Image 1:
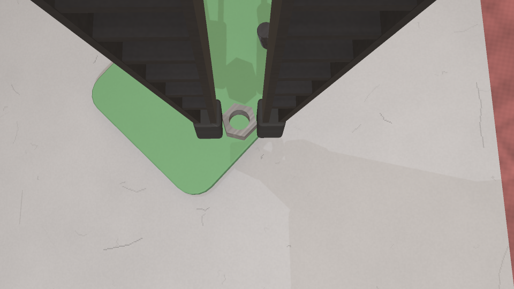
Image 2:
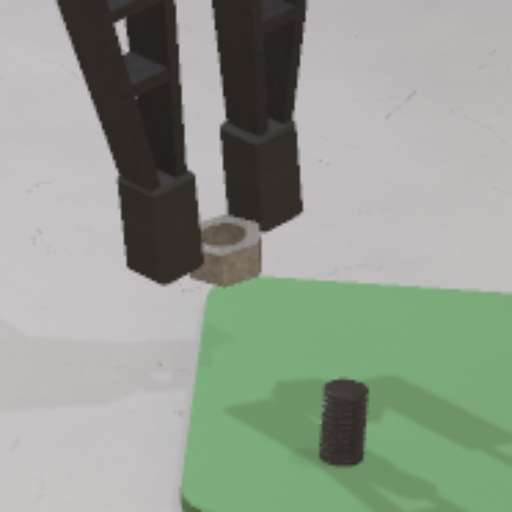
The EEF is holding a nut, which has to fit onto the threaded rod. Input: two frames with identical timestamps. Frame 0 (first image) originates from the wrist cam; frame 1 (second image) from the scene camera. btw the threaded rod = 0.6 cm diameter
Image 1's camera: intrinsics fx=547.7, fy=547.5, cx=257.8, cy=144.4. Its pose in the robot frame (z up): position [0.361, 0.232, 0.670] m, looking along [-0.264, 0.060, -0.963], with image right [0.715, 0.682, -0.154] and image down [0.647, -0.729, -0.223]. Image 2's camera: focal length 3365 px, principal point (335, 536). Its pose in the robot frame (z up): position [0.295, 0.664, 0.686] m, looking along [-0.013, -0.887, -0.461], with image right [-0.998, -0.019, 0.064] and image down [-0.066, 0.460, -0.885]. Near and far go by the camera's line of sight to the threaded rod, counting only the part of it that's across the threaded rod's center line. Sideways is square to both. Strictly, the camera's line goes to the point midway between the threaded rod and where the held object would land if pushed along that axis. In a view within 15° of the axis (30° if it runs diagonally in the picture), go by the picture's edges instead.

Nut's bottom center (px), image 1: (239, 124)
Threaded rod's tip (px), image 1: (265, 29)
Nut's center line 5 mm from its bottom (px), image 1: (239, 119)
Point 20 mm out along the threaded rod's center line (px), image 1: (255, 1)
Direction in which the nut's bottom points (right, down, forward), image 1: [-0.03, 0.24, 0.97]
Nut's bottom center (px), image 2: (226, 267)
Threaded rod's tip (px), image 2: (346, 387)
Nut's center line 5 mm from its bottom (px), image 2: (223, 235)
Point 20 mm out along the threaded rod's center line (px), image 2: (356, 243)
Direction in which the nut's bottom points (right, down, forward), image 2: [0.06, 0.82, 0.57]
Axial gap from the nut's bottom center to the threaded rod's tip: 0.003 m
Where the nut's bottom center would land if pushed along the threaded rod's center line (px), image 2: (225, 289)
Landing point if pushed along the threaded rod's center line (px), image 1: (241, 126)
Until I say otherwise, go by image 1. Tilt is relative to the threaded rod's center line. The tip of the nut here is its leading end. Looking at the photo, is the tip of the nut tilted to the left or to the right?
To the left.
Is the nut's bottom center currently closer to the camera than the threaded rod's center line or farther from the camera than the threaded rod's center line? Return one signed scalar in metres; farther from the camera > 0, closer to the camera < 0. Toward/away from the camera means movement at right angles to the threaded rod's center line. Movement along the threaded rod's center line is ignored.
-0.027
